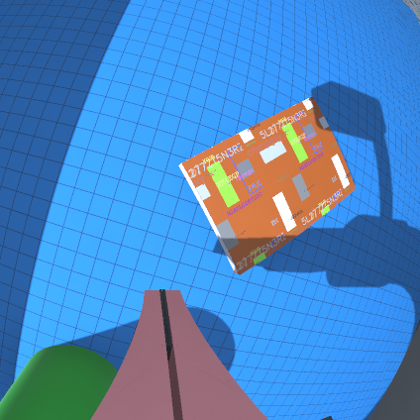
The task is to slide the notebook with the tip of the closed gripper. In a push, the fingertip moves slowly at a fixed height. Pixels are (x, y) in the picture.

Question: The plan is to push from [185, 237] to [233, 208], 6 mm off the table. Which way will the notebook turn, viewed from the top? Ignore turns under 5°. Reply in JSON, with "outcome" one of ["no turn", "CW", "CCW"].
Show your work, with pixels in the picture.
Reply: In the picture, it goes mostly right.
The center of mass is at [282, 176].
The push's line passes through the center of mass.
Pushing right, through the center of mass, slides it with almost no turn.
Answer: {"outcome": "no turn"}
